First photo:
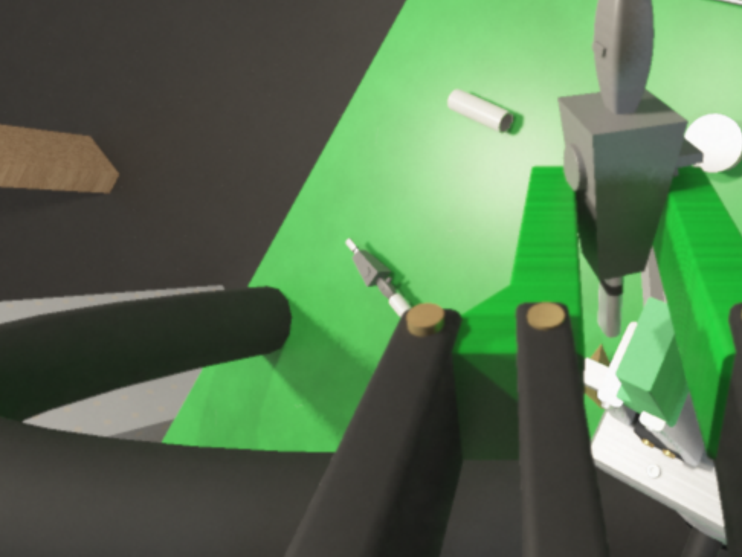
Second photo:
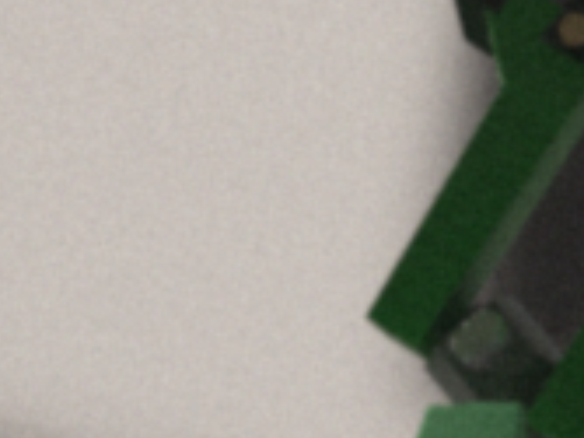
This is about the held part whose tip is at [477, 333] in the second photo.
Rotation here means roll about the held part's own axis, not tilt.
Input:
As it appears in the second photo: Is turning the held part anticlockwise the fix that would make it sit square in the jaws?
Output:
Yes
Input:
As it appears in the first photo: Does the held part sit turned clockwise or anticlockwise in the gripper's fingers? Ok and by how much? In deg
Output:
Anticlockwise, 18°
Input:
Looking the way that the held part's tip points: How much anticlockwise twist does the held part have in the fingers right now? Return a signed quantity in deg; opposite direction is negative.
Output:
18
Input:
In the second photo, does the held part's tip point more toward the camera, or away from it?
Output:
Toward
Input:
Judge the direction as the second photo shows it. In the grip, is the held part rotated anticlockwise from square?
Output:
No
